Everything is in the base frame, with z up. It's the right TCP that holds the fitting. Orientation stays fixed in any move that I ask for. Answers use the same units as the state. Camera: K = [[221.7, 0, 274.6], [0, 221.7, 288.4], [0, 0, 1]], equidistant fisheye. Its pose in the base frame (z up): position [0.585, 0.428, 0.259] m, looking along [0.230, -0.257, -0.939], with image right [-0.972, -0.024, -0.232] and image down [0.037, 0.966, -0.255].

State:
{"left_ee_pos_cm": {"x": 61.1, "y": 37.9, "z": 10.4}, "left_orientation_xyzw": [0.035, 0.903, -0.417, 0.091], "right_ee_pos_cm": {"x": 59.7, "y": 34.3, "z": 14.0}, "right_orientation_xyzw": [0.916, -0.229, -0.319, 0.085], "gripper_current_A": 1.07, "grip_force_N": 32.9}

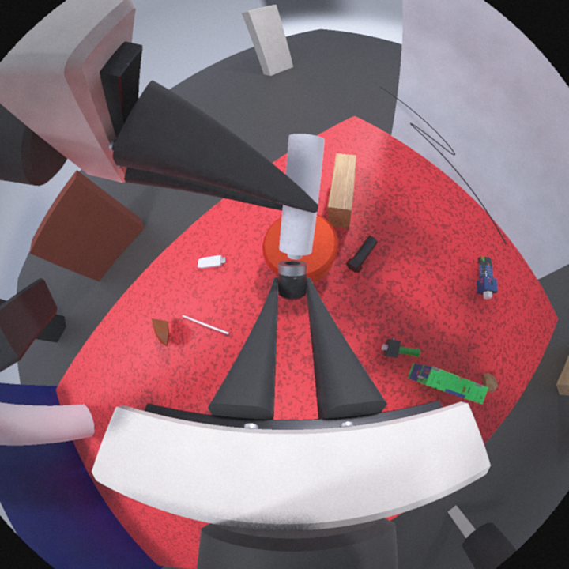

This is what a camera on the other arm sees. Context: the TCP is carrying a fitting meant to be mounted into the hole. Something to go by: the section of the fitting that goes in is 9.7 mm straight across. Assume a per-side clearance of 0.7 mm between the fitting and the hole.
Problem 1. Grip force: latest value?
32.9 N
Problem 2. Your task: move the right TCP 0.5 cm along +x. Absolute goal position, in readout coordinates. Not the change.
{"x": 60.2, "y": 34.3, "z": 14.0}
